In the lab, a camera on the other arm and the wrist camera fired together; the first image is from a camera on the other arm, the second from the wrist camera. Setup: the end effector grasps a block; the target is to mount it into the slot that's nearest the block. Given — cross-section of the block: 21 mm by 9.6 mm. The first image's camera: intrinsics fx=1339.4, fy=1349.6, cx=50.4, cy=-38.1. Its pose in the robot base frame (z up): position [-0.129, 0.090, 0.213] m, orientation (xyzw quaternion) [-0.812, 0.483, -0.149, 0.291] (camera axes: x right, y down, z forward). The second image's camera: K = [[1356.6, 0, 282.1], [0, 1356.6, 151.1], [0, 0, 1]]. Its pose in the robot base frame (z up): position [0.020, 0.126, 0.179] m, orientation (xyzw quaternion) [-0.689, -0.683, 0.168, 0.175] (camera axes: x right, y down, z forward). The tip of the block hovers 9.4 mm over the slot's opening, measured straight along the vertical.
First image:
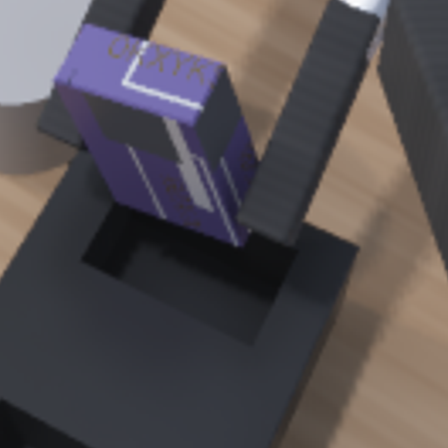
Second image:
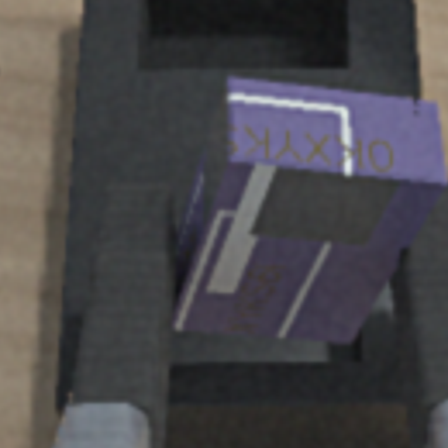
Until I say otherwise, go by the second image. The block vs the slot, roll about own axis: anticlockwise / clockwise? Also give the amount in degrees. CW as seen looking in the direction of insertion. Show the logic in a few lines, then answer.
Across its lower end, its midline runs from (168, 292) to (347, 307)
Matched to the slot, that would run from (168, 292) to (347, 308)
So it's rolled about 0°
So: 0°
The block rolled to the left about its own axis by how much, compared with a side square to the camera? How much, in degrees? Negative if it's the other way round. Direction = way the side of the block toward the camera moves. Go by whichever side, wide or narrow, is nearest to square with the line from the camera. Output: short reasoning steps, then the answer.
Across its lower end, its midline runs from (168, 292) to (347, 307)
Square to the camera, that would run from (176, 261) to (342, 338)
So it's rolled about 23° to the right
So: -23
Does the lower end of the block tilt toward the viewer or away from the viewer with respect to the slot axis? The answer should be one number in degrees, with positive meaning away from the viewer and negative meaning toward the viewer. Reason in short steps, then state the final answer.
Lower end at (259, 300)
30 mm back along its center line: (325, 155)
If it were straight, that would be at (257, 182)
The difference has a component of 29.1 px away from the viewer
At about 9.21 px/mm, that's 29.1 / 9.21 = 3.2 mm
Its top leans asin(3.2 / 30) = 6° that way, so its lower end points toward the viewer
So: -6
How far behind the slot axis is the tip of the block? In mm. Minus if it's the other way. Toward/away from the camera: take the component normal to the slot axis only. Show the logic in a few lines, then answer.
The second image: lower end at (259, 300), slot at (243, 295)
The first image: lower end at (192, 197), slot at (189, 255)
Let g be the gap along the axis, d the offset away from the second image's camera, and s the offset to the right in the second image
s ≈ 1.9 mm
In the second image it looks -0.7 mm out along the axis: 0.38 g + 0.93 d - 0.01 s = -0.7
In the first image it looks 8.5 mm out along the axis: 0.44 g - 0.85 d + 0.29 s = 8.5
Solving: g = 9.3 mm, d = -4.5 mm
So: -4.5
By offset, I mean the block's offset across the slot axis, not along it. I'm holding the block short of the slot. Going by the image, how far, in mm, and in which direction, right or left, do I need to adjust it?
1.9 mm, left
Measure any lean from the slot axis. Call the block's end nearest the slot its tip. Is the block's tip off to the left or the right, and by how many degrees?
The left, 13°
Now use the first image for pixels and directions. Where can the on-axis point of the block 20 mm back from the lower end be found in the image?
(162, 128)
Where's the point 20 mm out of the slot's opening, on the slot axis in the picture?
(194, 192)
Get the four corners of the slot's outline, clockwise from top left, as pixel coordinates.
(131, 172), (298, 250), (252, 347), (79, 260)
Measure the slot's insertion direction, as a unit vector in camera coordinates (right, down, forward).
[0.04, 0.62, 0.79]
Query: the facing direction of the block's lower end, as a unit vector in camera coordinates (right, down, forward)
[0.29, 0.60, 0.75]
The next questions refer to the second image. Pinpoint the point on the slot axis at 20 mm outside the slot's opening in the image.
(240, 226)
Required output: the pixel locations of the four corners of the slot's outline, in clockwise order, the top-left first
(129, 232), (357, 230), (362, 361), (123, 363)
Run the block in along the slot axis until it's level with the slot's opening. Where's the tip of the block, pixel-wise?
(259, 329)
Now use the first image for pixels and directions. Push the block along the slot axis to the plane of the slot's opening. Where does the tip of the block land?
(189, 226)
